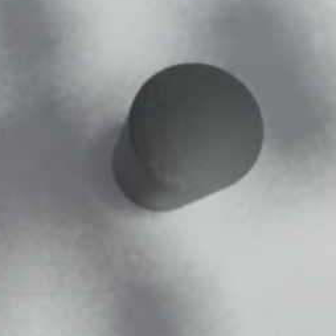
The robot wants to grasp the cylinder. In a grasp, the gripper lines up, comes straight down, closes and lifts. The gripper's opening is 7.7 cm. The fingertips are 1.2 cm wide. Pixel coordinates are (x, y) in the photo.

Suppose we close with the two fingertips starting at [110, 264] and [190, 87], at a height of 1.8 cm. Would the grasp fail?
No
